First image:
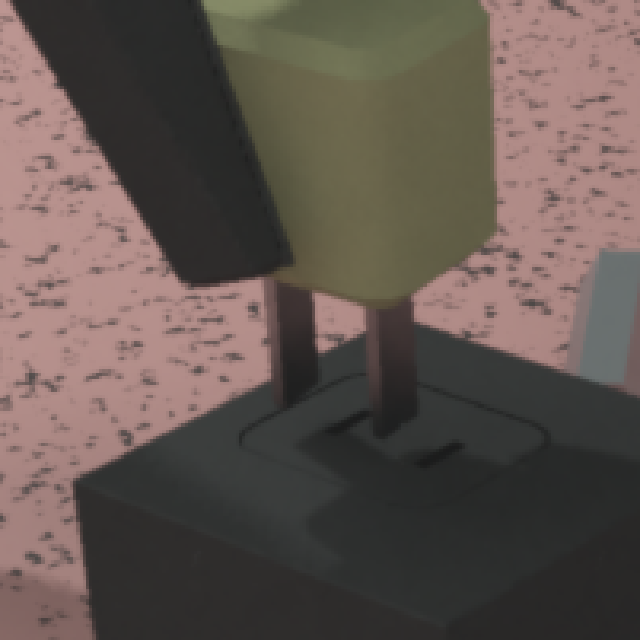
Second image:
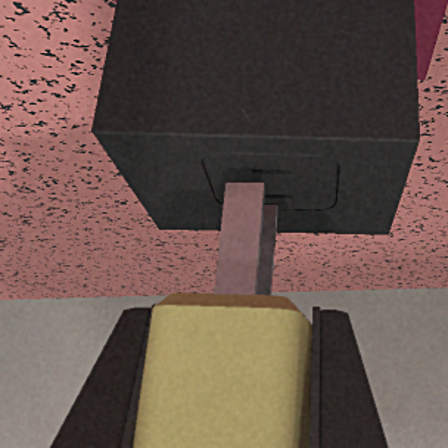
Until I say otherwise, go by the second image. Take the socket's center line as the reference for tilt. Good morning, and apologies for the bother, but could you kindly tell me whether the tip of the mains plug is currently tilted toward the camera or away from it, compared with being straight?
Toward
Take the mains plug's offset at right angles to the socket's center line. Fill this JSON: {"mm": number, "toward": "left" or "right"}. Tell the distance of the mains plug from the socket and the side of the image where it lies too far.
{"mm": 3.4, "toward": "left"}
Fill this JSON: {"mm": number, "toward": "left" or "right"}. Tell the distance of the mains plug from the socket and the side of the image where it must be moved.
{"mm": 3.4, "toward": "right"}
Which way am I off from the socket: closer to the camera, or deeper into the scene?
Closer to the camera.
